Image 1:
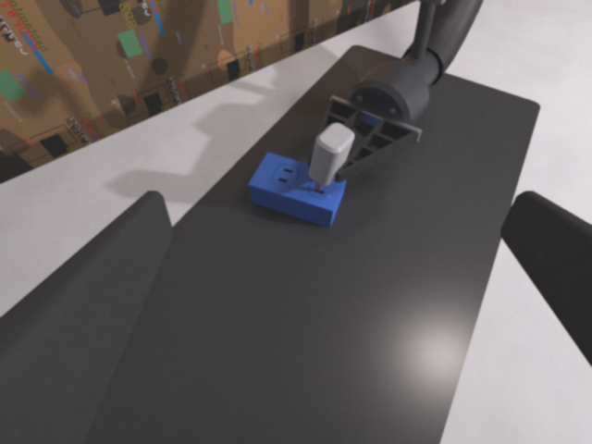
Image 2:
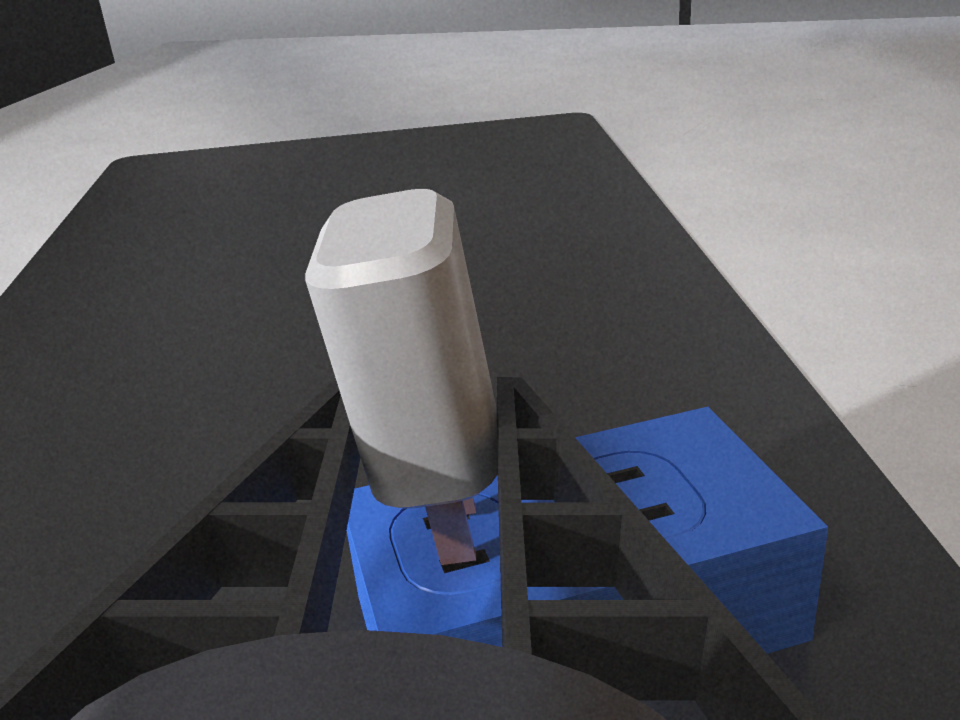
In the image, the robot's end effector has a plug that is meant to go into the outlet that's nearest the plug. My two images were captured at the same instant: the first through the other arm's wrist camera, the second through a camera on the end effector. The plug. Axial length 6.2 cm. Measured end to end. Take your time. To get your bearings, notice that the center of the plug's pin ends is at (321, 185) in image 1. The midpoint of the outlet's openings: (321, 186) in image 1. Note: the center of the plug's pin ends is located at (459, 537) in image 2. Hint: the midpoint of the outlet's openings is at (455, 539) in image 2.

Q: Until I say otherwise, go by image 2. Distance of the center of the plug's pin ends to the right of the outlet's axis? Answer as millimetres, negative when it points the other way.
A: 1
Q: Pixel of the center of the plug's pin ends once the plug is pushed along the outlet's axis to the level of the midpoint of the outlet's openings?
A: (459, 539)
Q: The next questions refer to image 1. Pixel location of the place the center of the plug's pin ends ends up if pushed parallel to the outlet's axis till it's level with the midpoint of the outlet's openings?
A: (321, 185)
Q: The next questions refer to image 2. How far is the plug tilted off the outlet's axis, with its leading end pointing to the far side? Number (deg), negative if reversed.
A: 1
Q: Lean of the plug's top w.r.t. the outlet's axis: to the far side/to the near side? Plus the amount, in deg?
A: 1 deg to the near side
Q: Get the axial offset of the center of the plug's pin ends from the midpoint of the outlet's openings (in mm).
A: 1
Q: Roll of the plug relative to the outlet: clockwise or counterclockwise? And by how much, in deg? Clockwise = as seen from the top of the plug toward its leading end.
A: 17 deg clockwise
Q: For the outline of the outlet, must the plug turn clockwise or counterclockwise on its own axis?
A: counterclockwise
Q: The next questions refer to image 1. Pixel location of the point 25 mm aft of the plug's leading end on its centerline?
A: (326, 167)
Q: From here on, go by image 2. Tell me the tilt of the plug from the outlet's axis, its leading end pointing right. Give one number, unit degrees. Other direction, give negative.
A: 6
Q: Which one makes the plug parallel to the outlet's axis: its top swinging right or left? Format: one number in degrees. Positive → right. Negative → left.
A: 6
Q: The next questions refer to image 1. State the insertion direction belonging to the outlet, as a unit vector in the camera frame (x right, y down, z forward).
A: [-0.01, 0.55, 0.83]
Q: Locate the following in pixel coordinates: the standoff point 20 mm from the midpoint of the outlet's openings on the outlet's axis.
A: (323, 171)
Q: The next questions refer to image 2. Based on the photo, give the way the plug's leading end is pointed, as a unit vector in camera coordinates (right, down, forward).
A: [0.18, 0.84, 0.51]
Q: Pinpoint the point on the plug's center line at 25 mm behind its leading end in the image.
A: (431, 427)
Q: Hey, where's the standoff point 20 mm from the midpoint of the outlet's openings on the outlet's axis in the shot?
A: (445, 449)
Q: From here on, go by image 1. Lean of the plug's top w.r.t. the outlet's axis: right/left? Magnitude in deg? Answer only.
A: 6 deg right
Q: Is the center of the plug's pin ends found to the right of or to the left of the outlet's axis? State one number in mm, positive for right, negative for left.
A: -1
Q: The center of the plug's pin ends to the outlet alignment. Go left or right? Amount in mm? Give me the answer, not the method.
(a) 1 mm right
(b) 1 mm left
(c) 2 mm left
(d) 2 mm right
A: a
